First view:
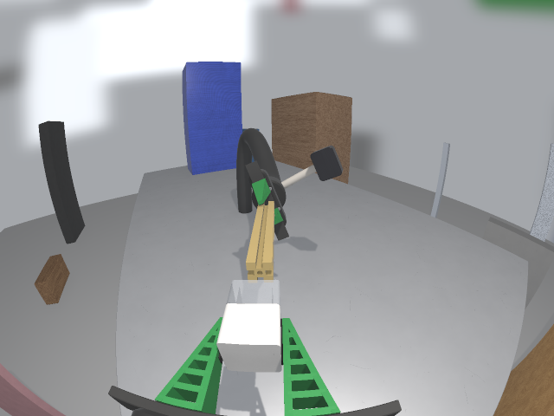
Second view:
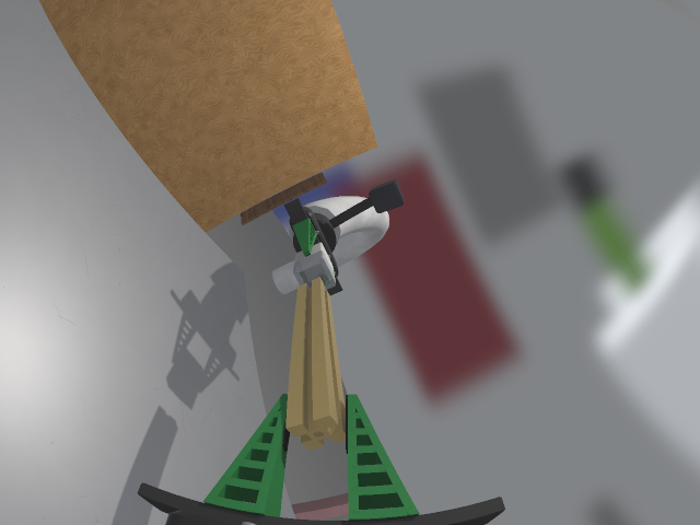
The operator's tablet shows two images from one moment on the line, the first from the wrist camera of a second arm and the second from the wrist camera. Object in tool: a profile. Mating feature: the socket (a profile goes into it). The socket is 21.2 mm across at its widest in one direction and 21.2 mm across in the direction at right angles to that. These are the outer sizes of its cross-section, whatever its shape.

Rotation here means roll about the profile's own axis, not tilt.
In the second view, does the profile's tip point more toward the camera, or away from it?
away
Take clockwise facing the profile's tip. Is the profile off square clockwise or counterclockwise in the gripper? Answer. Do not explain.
clockwise
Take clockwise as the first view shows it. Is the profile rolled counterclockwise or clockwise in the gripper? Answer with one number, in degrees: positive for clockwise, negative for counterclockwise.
21
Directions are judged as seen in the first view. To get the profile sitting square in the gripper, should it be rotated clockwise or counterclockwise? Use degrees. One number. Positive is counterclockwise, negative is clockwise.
21
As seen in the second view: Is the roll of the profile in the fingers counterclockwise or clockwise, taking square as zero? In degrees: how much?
counterclockwise, 21°
